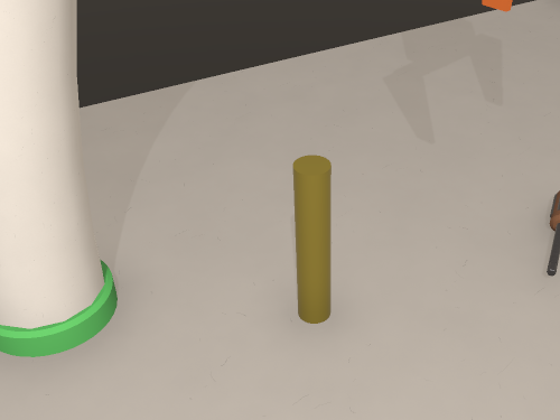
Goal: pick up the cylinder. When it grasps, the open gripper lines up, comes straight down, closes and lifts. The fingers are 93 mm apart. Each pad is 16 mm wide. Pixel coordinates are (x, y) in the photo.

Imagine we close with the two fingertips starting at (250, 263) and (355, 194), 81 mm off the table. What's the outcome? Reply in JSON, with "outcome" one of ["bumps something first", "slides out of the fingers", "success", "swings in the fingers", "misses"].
{"outcome": "success"}
